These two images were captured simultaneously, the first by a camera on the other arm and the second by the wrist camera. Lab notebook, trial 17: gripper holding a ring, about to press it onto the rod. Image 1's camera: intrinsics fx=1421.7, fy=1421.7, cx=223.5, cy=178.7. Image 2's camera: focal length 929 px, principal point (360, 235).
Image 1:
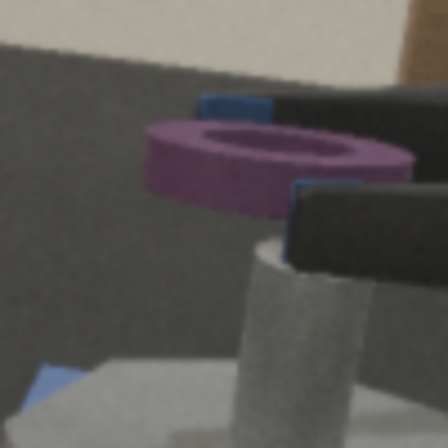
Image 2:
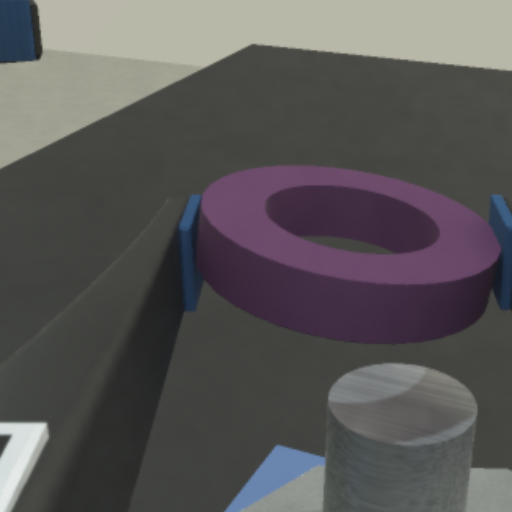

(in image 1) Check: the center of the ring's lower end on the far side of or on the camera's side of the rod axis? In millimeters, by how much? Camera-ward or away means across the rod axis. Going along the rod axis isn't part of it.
15.6 mm to the camera's side
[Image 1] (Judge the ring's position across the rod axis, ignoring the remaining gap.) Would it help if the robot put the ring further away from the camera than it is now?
Yes
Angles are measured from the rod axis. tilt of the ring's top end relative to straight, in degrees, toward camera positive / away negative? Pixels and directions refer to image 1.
-6°
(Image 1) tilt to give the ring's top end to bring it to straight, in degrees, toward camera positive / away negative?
+6°
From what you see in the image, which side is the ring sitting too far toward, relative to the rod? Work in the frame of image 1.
The left
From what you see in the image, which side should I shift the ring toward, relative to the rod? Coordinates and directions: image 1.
The right
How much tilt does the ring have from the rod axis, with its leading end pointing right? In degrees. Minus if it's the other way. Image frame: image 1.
3
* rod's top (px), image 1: (315, 258)
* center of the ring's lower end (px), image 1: (273, 195)
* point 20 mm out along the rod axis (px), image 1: (331, 163)
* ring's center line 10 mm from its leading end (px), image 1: (279, 142)
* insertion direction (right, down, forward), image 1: [-0.14, 0.96, 0.26]
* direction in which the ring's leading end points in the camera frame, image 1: [-0.10, 0.98, 0.16]
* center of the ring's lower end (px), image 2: (343, 271)
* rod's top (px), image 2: (402, 401)
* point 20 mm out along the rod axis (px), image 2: (411, 291)
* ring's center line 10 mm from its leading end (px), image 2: (352, 217)
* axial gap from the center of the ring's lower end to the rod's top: 15.9 mm
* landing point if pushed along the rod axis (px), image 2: (339, 352)
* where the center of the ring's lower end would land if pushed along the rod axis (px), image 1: (261, 274)
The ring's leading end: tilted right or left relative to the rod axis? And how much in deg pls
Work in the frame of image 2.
6° left
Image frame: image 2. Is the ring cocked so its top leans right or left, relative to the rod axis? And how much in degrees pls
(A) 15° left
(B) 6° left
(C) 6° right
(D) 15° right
C
